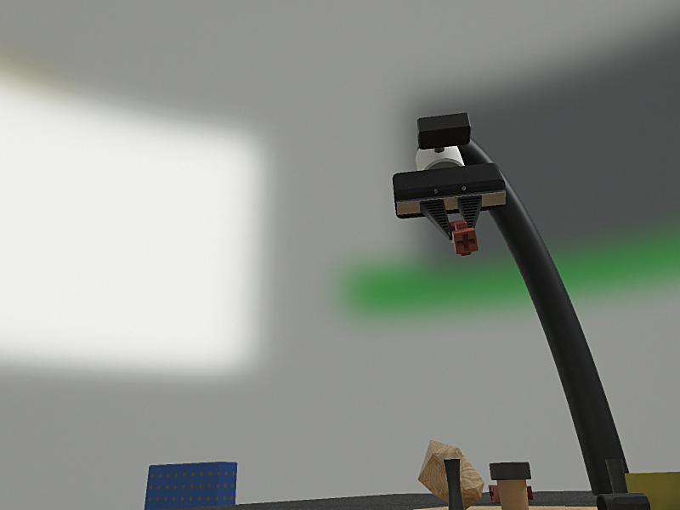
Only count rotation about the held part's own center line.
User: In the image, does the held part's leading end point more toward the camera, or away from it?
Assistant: toward

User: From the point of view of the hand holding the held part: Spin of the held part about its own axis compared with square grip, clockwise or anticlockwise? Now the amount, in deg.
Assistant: 5° clockwise
